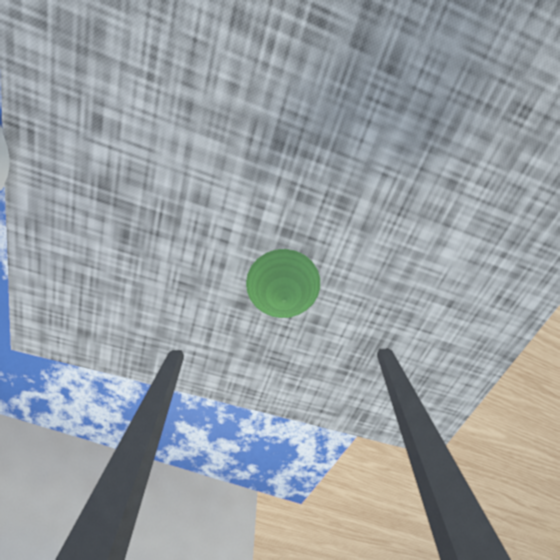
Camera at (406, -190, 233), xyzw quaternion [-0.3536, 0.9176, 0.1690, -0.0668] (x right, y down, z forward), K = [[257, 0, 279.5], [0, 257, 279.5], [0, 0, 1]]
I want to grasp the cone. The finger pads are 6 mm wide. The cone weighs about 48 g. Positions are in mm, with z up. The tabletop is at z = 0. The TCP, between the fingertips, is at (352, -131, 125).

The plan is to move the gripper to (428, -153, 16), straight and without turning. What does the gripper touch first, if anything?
Nothing

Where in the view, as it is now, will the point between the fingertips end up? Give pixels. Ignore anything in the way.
(227, 198)

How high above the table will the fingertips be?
16 mm
